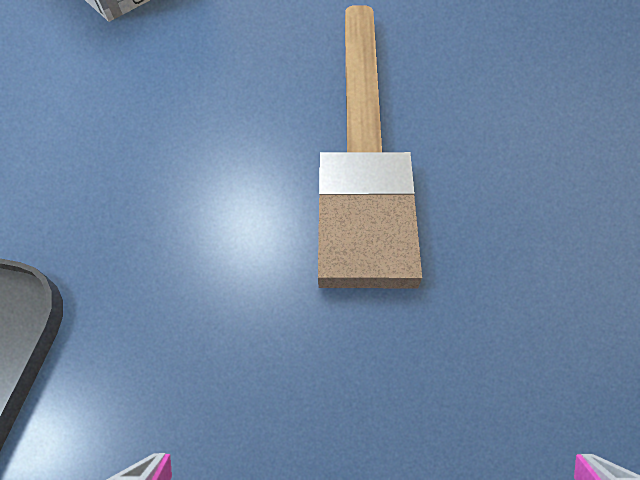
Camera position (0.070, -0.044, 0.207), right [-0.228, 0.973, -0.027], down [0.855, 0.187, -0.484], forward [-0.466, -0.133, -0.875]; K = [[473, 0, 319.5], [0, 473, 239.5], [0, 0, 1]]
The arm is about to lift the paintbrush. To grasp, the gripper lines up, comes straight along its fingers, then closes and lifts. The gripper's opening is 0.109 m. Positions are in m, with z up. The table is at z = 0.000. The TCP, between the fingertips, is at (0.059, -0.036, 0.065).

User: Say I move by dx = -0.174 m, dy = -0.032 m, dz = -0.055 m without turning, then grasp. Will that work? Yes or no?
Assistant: Yes

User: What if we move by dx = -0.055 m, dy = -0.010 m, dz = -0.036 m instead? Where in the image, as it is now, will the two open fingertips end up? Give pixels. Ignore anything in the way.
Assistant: (227, 315) and (503, 313)

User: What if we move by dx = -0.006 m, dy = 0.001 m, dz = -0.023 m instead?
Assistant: (202, 450) and (543, 451)

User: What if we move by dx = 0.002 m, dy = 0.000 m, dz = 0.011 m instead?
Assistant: (155, 470) and (594, 471)

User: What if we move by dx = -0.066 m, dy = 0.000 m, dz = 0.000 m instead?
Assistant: (244, 255) and (569, 253)

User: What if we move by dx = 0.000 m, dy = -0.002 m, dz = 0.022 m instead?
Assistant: (134, 456) and (606, 457)

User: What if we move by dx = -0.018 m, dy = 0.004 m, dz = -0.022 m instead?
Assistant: (222, 413) and (555, 413)
